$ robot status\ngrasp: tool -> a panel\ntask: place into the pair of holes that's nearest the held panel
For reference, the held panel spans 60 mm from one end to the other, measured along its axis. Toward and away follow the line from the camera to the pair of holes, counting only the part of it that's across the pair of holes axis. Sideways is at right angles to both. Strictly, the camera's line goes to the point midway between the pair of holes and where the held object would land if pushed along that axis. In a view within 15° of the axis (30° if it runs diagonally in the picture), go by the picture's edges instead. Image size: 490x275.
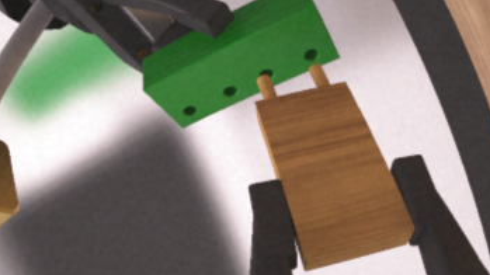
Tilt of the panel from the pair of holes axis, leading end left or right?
Left

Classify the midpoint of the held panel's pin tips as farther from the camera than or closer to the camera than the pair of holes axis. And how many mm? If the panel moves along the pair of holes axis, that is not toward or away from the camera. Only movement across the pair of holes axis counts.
7 mm closer

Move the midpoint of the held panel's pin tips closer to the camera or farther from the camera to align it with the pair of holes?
Farther

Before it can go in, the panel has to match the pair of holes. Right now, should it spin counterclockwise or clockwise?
counterclockwise

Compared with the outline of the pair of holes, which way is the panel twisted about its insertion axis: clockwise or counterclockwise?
It's twisted clockwise.

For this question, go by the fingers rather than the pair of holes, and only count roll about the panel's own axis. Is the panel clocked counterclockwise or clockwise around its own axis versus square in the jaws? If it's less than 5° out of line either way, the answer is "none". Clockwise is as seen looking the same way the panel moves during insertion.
none
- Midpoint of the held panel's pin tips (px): (289, 73)
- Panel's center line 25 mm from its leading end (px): (315, 135)
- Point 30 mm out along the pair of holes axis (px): (312, 134)
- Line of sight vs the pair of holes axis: 43°
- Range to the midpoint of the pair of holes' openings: 14.7 cm
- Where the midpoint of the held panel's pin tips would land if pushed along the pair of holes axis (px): (281, 51)
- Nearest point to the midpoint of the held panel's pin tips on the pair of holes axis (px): (296, 86)
